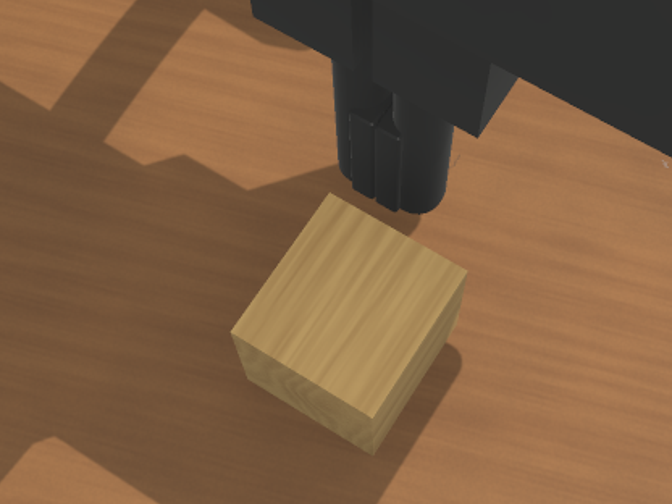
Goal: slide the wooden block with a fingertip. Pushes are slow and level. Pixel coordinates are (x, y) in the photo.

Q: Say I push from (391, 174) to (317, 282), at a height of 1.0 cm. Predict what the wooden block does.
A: It slides, and turns counterclockwise by about 25° (seen from above).

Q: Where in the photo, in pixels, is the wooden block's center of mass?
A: (351, 327)

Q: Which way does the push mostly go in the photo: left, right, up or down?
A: down
